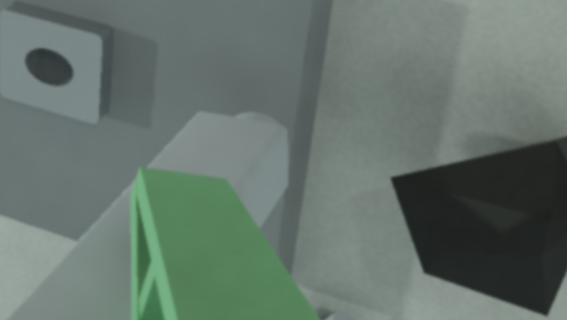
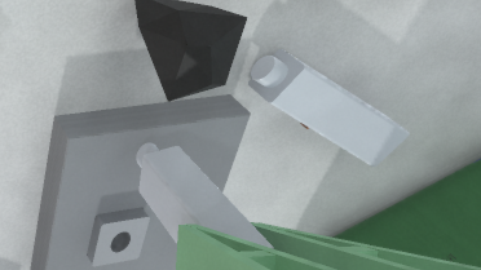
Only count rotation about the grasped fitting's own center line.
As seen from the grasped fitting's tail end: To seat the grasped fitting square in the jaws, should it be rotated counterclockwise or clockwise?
Clockwise
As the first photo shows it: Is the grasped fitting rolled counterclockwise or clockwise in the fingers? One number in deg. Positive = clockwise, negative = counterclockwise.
-19
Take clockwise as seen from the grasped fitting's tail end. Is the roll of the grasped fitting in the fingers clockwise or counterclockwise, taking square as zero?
Counterclockwise
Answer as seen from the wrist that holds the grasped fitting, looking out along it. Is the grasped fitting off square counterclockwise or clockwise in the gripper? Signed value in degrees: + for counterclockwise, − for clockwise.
19
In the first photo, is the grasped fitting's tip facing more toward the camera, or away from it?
Away
